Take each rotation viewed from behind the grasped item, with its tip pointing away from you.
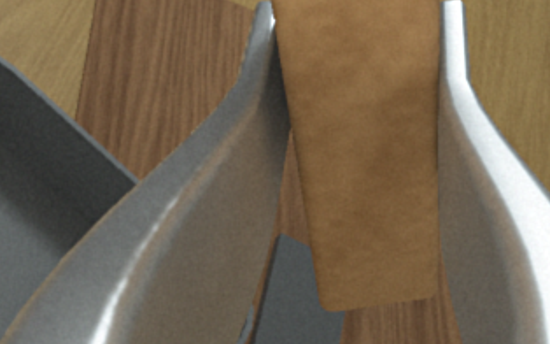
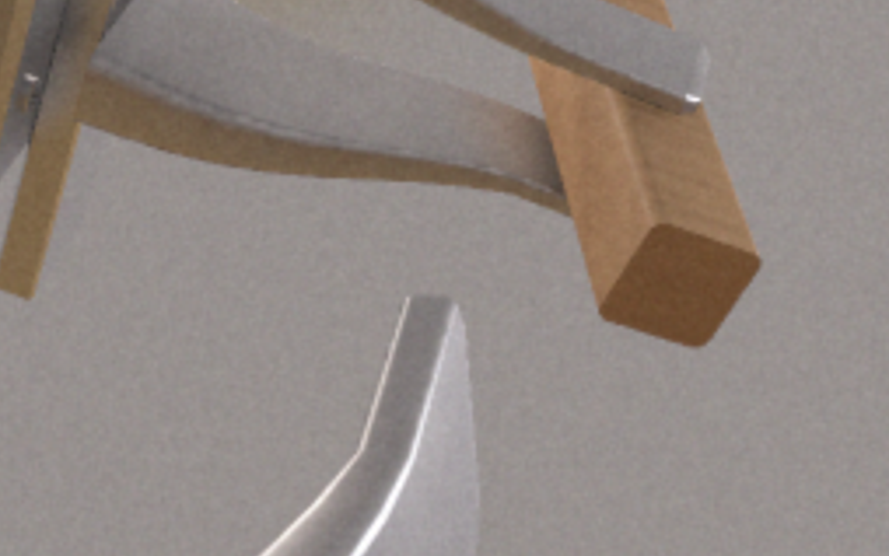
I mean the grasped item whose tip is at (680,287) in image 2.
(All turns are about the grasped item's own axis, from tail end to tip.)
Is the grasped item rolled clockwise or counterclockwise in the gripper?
Counterclockwise
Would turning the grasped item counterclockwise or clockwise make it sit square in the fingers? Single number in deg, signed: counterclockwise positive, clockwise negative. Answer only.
-9
